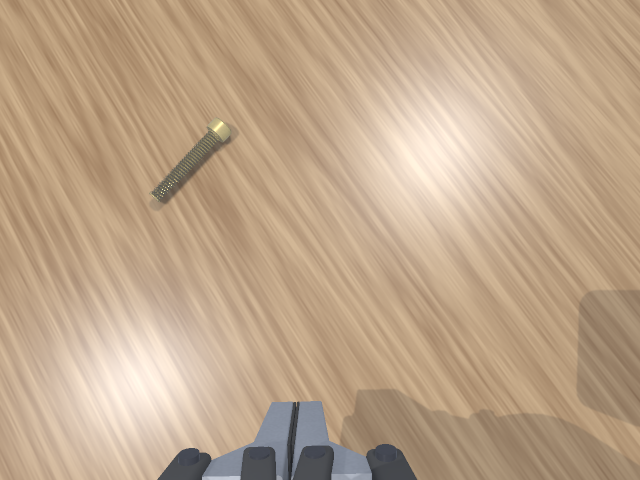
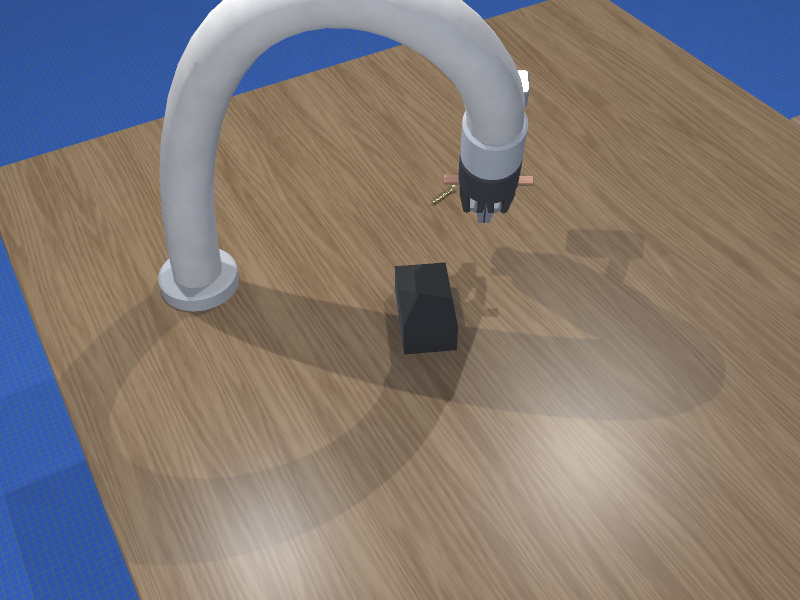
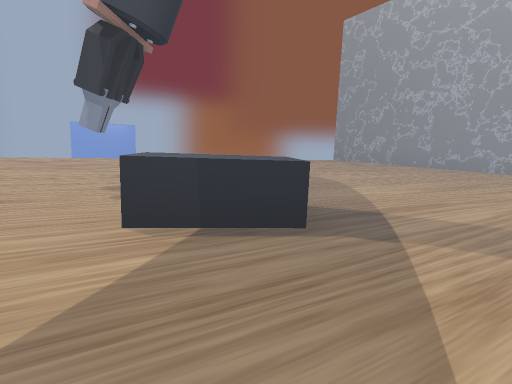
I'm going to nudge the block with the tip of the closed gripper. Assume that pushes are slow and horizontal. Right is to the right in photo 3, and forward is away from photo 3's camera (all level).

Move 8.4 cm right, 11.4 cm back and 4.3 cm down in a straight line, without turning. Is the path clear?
No
